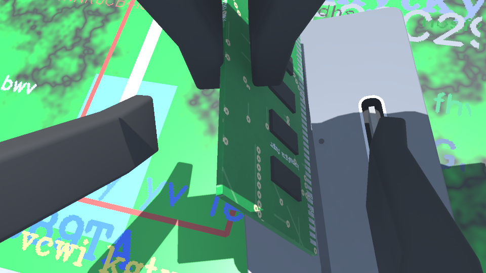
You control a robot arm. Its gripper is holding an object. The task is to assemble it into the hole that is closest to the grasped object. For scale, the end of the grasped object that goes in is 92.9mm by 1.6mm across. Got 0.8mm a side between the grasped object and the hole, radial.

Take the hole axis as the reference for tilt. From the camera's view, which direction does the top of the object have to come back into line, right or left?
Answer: Right

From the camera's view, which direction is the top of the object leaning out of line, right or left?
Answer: Left

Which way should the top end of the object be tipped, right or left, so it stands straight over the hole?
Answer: It should be tipped right.

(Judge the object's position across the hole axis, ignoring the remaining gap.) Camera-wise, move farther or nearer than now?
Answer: Farther

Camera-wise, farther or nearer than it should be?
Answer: Nearer

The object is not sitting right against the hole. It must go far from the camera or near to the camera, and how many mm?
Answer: Far from the camera, by 2 mm.

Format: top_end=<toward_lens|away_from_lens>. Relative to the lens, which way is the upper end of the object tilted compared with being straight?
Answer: top_end=away_from_lens
